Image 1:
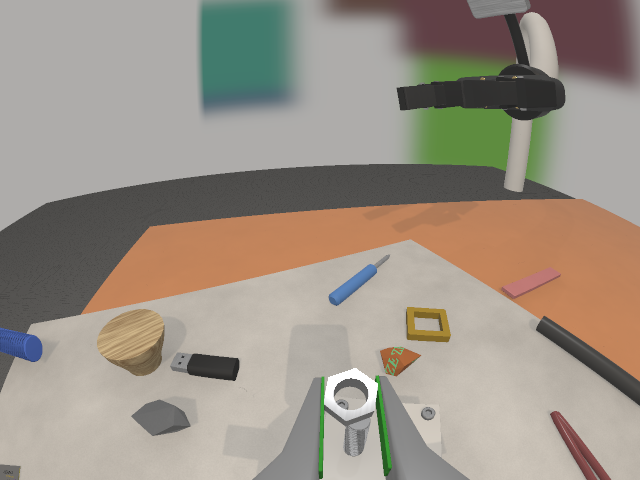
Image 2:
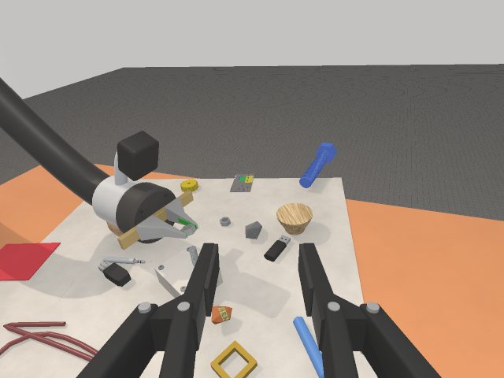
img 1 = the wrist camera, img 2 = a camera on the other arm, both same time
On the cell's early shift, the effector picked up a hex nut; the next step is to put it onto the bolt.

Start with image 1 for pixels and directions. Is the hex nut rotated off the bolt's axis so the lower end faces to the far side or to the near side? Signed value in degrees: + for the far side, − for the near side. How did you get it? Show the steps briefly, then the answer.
Lower end at [349, 401]
10 mm back along its center line: [351, 389]
If it were straight, that would be at [352, 380]
The difference has a component of 8.9 px to the near side
At about 3.2 px/mm, that's 8.9 / 3.2 = 2.8 mm
Its upper end leans asin(2.8 / 10) = 16° that way, so its lower end points to the far side
Final answer: 16

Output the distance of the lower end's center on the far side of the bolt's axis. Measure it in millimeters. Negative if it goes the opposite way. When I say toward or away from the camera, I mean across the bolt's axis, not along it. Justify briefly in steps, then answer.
Image 1: lower end at [349, 401], bolt at [358, 420]
Image 2: lower end at [189, 233], bolt at [192, 248]
Let g be the gap along the axis, d the offset away from image 1's camera, and s the offset to the right in image 1
s ≈ -3.3 mm
In image 1 it looks 4.9 mm out along the axis: 0.49 g + 0.87 d + 0.03 s = 4.9
In image 2 it looks 15.7 mm out along the axis: 0.76 g - 0.58 d - 0.29 s = 15.7
Solving: g = 16.6 mm, d = -3.6 mm
Final answer: -3.6
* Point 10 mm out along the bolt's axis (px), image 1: [361, 404]
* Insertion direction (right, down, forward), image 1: [0.02, 0.91, 0.42]
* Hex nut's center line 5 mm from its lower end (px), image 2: [187, 228]
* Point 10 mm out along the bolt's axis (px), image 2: [190, 240]
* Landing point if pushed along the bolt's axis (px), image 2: [192, 244]
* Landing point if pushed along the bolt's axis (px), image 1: [346, 428]

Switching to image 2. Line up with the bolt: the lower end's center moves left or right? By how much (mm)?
1.4 mm left

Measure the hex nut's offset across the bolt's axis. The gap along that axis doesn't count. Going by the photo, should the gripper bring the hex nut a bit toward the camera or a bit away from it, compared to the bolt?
A bit toward the camera, 4.7 mm.

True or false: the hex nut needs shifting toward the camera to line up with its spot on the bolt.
True
